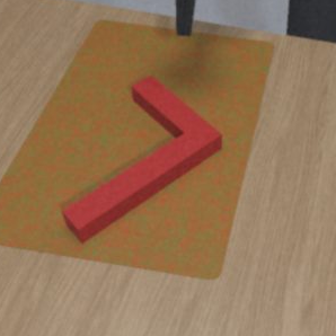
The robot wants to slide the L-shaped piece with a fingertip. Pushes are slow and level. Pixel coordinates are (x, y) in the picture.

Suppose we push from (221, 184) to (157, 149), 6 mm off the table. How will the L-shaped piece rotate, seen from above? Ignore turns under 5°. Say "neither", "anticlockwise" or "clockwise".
anticlockwise
